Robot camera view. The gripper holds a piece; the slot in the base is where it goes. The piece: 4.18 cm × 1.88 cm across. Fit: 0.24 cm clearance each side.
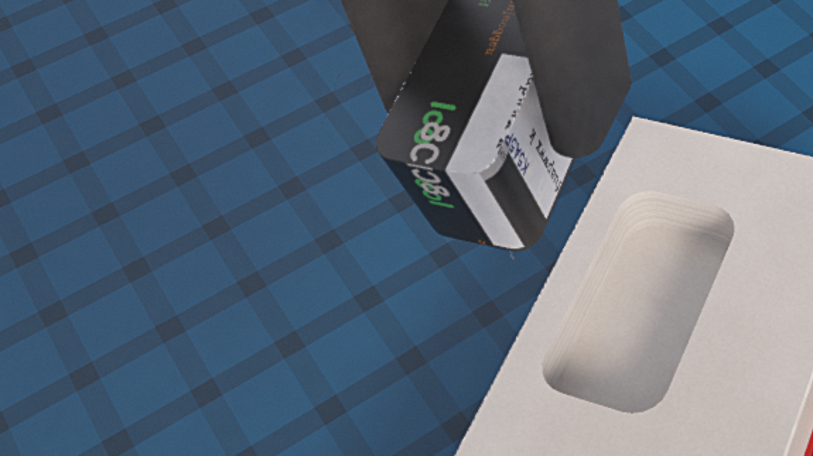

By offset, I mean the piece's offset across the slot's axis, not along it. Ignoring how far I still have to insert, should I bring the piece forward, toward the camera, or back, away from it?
I should bring it forward.

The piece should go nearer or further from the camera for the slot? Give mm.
Nearer, 4.6 mm.

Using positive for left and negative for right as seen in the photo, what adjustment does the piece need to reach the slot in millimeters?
-11.9 mm

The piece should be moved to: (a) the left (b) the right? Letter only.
b

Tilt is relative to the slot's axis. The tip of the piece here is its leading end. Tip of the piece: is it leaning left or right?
Right.

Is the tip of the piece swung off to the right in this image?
Yes.

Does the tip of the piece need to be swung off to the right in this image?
No.

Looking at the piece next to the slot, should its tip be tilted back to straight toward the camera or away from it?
Its tip should be tilted back toward the camera.

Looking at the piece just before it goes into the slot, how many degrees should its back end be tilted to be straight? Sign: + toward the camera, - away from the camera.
-5°
